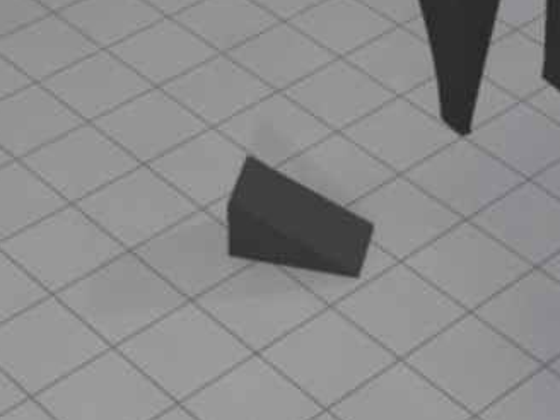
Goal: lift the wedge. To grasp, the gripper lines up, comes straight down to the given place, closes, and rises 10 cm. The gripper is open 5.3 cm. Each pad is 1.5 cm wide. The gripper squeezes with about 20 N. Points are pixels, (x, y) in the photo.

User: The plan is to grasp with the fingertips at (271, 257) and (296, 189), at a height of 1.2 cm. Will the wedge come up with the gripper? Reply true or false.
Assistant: true
